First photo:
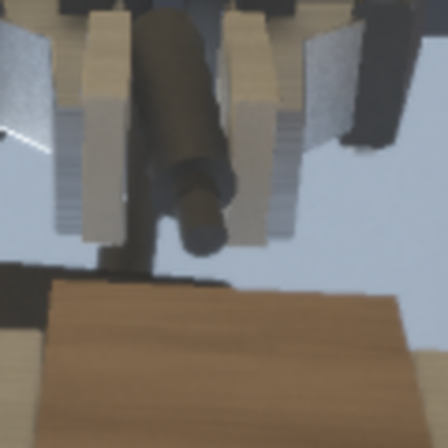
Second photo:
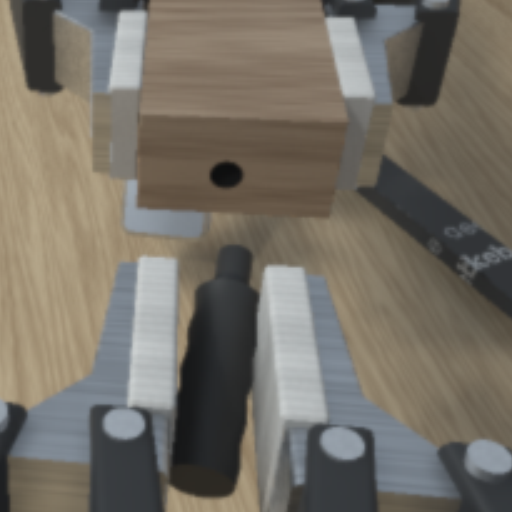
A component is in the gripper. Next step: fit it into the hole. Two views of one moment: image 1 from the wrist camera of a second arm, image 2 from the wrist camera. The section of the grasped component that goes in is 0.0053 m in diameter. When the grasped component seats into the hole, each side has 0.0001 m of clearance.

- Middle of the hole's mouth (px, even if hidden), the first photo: (199, 353)
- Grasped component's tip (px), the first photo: (205, 241)
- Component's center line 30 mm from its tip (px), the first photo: (169, 71)
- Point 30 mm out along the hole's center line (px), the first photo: (193, 197)
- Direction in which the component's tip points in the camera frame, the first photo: [0.04, 0.73, -0.68]
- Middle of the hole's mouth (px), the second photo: (226, 175)
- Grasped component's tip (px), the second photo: (235, 254)
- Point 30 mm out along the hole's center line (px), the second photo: (231, 299)
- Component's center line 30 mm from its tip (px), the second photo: (206, 432)
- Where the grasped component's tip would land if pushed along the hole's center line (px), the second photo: (232, 179)
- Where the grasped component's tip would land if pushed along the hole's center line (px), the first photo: (210, 347)
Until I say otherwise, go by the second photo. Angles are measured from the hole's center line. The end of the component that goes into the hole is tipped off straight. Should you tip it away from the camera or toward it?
away
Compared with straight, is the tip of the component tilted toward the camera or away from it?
The tip is tilted 11° toward the camera.
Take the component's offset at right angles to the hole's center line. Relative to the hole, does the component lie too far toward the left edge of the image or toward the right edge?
It lies too far toward the right edge.
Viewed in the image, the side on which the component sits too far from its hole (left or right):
Right
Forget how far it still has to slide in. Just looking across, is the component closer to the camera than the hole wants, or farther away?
farther away
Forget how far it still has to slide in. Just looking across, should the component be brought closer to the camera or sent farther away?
closer
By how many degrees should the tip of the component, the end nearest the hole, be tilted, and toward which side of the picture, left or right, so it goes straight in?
9° to the left
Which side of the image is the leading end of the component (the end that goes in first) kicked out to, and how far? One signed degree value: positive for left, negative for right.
-9°
